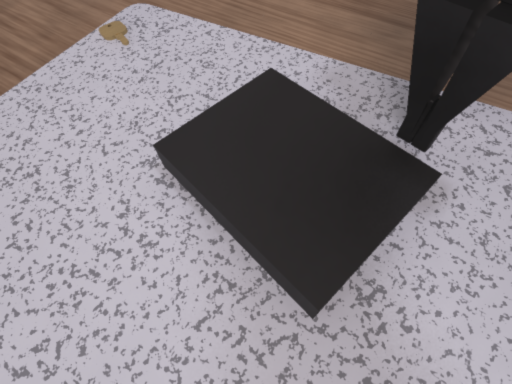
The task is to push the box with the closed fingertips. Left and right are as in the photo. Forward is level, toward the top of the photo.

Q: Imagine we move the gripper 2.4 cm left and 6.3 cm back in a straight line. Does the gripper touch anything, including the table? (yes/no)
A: yes
